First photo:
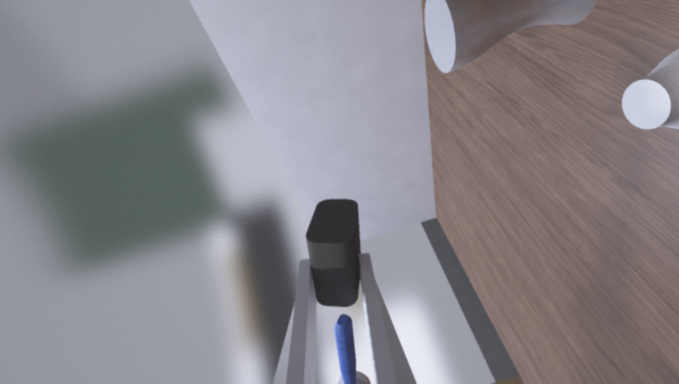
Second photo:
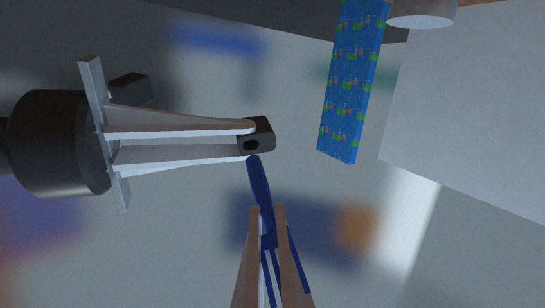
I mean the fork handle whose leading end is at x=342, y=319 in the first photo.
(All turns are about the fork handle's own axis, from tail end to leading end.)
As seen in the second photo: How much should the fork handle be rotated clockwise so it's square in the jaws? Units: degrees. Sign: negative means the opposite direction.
14
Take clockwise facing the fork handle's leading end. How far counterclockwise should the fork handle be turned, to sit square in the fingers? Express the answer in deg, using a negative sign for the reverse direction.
14
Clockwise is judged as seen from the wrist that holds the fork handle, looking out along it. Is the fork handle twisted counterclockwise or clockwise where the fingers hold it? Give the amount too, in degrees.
14 degrees counterclockwise
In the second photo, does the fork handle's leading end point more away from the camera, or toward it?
away
